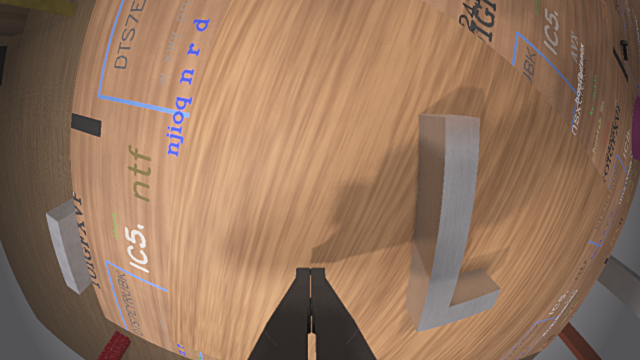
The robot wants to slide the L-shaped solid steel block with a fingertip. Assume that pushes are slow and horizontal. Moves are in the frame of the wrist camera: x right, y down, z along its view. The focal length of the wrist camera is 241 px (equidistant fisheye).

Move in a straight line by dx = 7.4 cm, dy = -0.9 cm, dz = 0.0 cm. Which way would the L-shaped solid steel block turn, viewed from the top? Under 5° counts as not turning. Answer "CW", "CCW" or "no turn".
no turn
